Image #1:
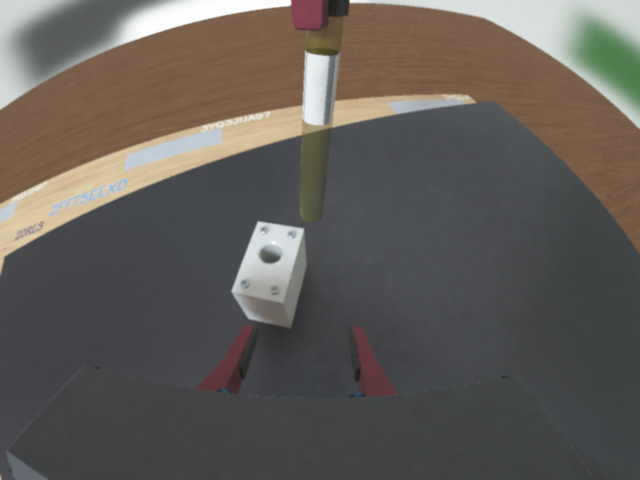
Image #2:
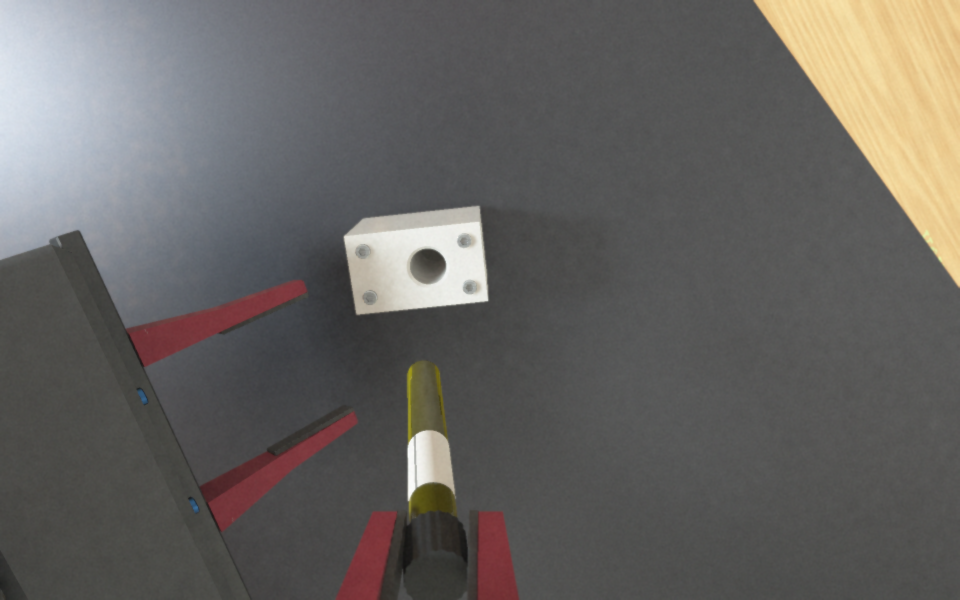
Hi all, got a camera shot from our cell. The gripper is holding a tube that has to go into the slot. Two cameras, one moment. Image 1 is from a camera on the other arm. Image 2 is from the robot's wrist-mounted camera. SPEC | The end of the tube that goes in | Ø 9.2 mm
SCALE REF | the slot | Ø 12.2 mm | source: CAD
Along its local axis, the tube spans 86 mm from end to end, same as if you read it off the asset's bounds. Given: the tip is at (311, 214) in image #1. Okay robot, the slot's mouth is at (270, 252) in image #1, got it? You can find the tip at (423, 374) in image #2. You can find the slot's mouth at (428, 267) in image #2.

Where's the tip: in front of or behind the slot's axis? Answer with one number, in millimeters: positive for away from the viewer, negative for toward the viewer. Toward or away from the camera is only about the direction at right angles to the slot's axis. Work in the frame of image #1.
-9.8
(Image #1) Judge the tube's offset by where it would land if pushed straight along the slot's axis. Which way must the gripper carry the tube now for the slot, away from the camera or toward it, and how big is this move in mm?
Away from the camera, 9.8 mm.
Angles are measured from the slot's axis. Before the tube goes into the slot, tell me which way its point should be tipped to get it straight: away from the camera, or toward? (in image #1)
Away
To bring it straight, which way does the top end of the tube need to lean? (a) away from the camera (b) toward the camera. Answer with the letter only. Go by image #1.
b
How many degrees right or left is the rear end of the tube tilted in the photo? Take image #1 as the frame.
5° right.
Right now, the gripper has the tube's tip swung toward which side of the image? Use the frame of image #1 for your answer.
Left
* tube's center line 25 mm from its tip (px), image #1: (314, 164)
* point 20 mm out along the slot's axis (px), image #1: (264, 229)
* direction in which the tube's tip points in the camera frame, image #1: [-0.07, 0.63, 0.77]
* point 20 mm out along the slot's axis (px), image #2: (423, 281)
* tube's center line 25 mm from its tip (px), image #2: (426, 413)
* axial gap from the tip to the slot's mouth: 37.9 mm
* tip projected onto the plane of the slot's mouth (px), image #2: (432, 333)
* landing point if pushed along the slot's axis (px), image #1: (313, 262)
